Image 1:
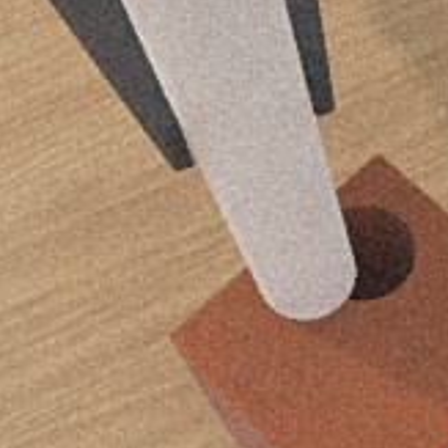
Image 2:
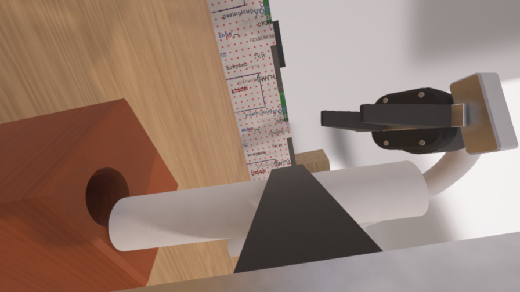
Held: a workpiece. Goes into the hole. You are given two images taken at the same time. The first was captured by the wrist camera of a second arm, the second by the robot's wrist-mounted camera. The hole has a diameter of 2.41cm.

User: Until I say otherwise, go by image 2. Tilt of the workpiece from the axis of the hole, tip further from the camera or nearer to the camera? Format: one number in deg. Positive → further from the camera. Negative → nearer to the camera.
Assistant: -2
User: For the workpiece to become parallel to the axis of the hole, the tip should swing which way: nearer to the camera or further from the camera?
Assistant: further
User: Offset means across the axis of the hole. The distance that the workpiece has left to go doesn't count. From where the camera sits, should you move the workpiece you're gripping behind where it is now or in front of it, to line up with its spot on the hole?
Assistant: In front
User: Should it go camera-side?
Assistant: Yes.
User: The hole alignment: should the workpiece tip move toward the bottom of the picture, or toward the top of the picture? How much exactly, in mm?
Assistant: up, 12.1 mm
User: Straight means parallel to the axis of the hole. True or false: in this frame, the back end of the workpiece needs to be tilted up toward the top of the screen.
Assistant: True
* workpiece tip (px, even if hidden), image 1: [307, 275]
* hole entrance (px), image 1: [363, 252]
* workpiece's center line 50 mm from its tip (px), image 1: [266, 167]
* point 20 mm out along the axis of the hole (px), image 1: [356, 209]
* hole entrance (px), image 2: [110, 196]
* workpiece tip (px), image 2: [124, 223]
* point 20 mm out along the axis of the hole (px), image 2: [156, 188]
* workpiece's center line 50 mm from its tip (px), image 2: [240, 209]
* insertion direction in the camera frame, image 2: [-0.98, 0.18, 0.08]
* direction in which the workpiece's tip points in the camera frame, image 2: [-0.99, 0.14, 0.05]
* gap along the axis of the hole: 0.6 mm
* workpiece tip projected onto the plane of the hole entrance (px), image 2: [123, 223]
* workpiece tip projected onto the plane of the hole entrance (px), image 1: [308, 277]
